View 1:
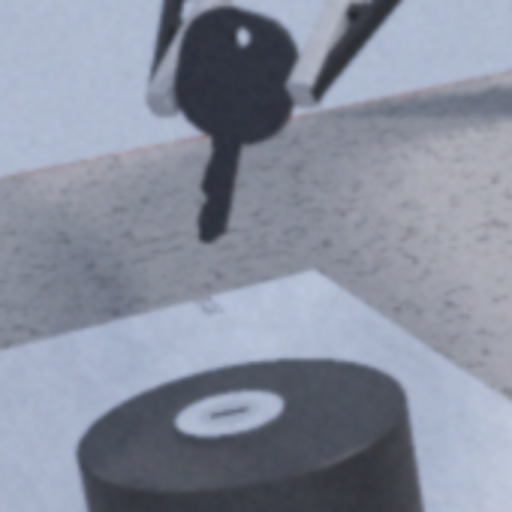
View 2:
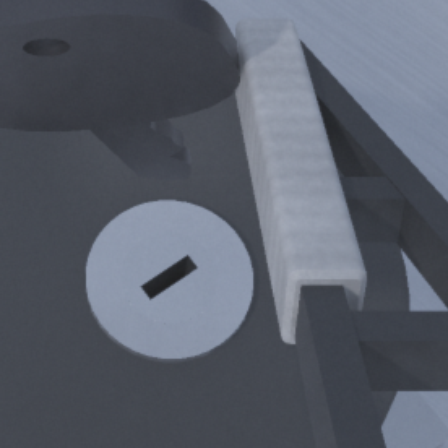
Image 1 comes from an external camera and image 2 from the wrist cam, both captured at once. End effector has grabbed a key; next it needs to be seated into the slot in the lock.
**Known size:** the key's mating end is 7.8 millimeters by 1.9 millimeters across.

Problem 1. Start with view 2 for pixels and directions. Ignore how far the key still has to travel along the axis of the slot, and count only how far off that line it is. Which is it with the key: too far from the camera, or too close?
Too close to the camera, 1.8 mm.
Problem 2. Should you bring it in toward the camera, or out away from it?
Out away from it
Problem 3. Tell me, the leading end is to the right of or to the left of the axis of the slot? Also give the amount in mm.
0.5 mm left
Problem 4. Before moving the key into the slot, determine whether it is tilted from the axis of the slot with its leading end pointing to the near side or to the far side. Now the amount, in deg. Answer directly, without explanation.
12 degrees to the far side
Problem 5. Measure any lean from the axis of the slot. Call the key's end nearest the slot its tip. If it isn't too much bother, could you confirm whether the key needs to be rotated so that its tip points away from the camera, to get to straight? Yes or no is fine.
No
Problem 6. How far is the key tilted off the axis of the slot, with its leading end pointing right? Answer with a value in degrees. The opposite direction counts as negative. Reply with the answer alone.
16
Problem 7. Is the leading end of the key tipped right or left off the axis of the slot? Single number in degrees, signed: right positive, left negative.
16
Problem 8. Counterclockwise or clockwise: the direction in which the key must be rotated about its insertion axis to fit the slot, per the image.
counterclockwise
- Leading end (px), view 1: (206, 242)
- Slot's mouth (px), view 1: (229, 412)
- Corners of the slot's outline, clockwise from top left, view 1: (210, 414), (248, 407), (249, 411), (211, 418)
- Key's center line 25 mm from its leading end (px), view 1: (226, 130)
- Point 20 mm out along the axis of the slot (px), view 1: (214, 327)
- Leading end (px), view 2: (178, 172)
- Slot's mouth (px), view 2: (169, 277)
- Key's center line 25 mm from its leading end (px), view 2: (116, 105)
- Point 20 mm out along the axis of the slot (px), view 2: (176, 222)
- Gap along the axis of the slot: 38.8 mm
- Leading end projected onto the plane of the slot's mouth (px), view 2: (164, 288)
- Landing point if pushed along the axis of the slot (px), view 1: (236, 409)
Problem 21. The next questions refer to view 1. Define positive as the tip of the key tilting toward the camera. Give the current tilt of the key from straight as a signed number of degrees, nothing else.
-2
